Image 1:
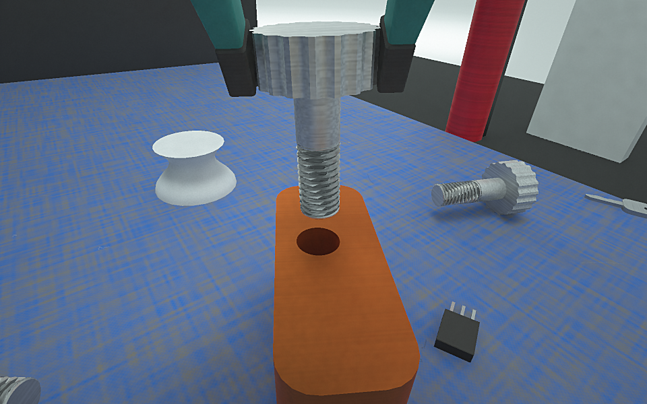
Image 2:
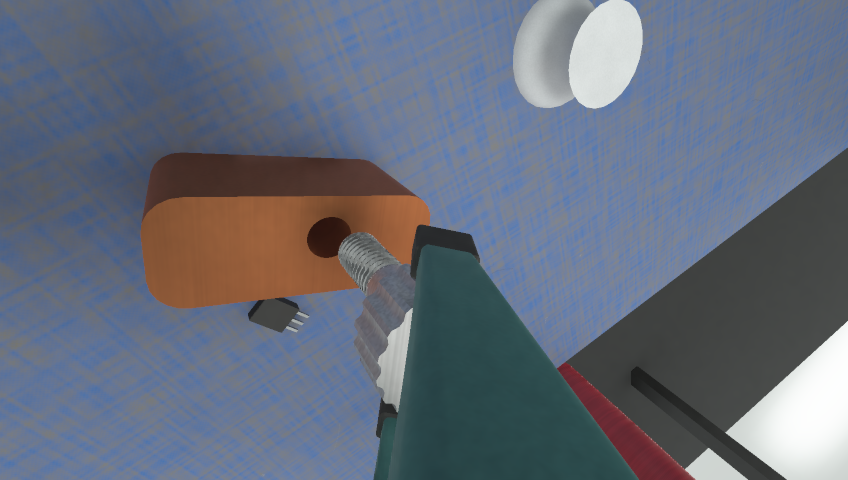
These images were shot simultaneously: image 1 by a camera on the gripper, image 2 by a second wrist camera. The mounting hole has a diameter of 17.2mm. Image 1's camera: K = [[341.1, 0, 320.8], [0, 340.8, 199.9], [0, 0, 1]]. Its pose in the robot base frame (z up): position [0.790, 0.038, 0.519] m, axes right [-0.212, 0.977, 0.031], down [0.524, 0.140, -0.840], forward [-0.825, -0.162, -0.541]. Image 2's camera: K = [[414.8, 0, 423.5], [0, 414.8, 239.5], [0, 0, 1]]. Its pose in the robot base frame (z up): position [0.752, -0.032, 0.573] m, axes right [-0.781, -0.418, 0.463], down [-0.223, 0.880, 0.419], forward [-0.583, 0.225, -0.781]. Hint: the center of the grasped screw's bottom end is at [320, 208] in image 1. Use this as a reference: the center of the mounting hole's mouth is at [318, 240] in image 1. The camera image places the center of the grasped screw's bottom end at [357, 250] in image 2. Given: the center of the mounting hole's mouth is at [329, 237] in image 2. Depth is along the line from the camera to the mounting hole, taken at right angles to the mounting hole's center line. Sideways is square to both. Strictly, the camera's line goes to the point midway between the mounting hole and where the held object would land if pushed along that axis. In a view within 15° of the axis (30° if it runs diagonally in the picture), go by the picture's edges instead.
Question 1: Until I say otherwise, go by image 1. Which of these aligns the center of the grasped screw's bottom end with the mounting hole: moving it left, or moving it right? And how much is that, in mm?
left, 0.3 mm

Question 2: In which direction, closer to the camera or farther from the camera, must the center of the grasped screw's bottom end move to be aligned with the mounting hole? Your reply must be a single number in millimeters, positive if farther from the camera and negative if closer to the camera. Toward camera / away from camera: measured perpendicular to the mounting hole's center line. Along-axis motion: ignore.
-7.9

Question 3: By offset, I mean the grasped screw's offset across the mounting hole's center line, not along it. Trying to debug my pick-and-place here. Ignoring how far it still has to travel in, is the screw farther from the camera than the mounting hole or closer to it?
Farther

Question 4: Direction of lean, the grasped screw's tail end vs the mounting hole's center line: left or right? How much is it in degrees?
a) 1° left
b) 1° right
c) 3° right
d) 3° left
d

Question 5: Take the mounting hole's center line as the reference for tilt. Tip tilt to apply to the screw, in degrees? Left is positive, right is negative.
+3°
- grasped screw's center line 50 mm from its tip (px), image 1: [316, 78]
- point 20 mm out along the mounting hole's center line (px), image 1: [319, 198]
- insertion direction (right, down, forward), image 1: [-0.03, 0.84, 0.54]
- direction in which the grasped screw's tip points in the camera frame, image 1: [0.02, 0.84, 0.54]
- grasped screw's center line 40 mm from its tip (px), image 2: [404, 303]
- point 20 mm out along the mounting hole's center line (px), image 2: [346, 261]
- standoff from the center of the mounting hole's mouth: 10.1 mm
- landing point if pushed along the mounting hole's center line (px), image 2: [349, 239]
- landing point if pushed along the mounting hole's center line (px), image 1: [319, 228]
